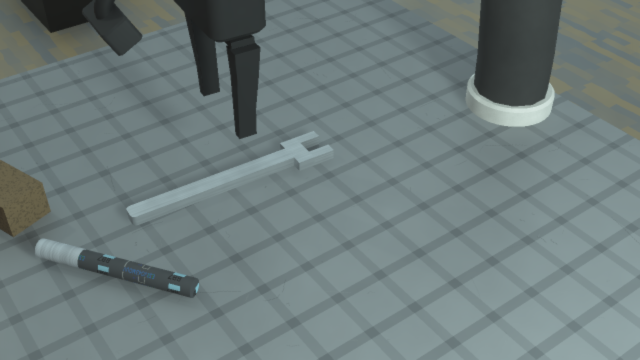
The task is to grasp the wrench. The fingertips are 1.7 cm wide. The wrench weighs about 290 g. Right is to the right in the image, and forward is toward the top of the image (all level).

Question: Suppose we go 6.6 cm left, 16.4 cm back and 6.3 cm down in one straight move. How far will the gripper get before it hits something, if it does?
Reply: About 13.3 cm
